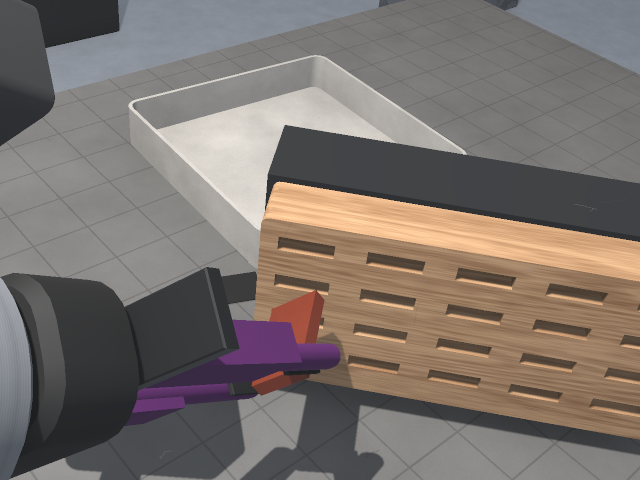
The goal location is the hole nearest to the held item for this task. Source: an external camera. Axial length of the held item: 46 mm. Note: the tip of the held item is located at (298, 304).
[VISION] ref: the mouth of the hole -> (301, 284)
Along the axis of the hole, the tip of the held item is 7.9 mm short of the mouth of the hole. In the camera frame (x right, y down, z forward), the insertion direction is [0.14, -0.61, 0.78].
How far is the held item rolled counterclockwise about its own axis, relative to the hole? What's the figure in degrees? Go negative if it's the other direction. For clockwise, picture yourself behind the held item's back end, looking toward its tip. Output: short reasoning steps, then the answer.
Across its tip, its midline runs from (293, 299) to (302, 309)
Matched to the hole, that would run from (298, 298) to (297, 309)
So it's rolled about 41° counterclockwise
Final answer: +41

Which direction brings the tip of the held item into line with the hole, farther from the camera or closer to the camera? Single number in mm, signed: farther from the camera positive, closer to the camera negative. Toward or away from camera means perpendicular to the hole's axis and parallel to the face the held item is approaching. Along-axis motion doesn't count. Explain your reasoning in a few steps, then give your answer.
Tip at (298, 304), hole at (301, 284)
Gap along the axis ≈ 7.9 mm
Pushed straight in, it lands at (301, 292)
Its miss has a component of 7.5 px farther from the camera
Scale that way ≈ 1.66 px/mm
Offset = 7.5 / 1.66 = 4.5 mm
Final answer: -4.5

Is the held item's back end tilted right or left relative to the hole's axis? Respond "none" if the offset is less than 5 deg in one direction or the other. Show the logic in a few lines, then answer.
Tip at (298, 304)
30 mm back along its center line: (286, 353)
If it were straight, that would be at (286, 353)
The difference has a component of 0.0 px right
At about 2.43 px/mm, that's 0.0 / 2.43 = 0.0 mm
Its back end leans asin(0.0 / 30) = 0° that way
Final answer: none

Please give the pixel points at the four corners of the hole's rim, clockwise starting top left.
(275, 274), (329, 283), (327, 295), (273, 285)

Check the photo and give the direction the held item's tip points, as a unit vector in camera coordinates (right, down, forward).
[0.14, -0.61, 0.78]

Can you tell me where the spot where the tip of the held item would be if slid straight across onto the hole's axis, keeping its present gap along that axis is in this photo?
(298, 296)
